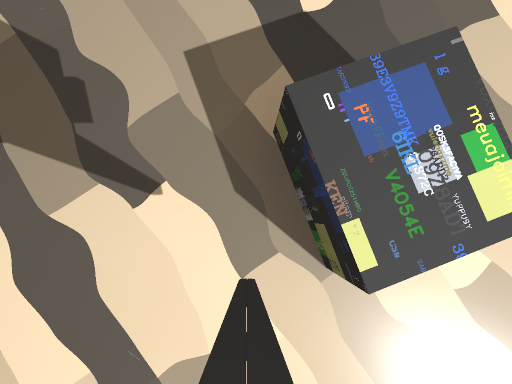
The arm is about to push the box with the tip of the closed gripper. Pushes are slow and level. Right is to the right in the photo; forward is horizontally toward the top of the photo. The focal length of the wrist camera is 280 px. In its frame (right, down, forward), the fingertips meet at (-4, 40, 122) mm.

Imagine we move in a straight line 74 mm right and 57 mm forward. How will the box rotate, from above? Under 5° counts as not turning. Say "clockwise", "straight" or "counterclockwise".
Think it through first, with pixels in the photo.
The push goes from (247, 283) to (406, 156).
In the photo, it goes mostly right.
The center of mass is at (380, 167). Projected to the push's height, it's at (408, 155).
The push's line passes through the center of mass.
Pushing right, through the center of mass, slides it with almost no turn.
Answer: straight

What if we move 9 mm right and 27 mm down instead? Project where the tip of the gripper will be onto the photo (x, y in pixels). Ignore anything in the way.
(264, 271)

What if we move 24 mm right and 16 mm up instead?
(309, 292)

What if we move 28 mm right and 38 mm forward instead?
(309, 196)

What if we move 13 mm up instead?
(246, 291)

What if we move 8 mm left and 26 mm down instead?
(232, 272)

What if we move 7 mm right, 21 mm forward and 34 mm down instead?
(260, 231)

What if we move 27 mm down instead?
(247, 271)
